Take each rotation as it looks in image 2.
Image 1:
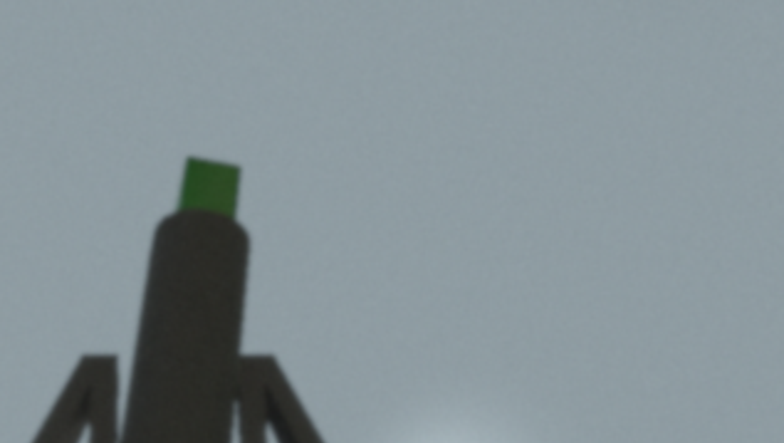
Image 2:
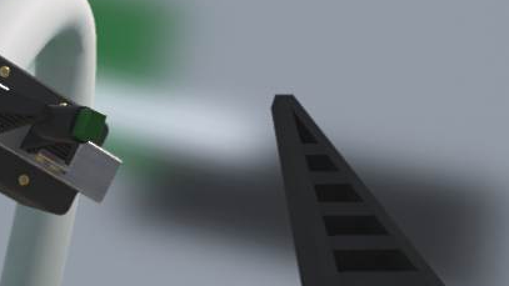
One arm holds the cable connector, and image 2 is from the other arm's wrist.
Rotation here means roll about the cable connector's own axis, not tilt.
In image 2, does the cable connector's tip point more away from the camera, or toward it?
toward
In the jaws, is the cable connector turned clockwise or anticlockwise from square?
anticlockwise
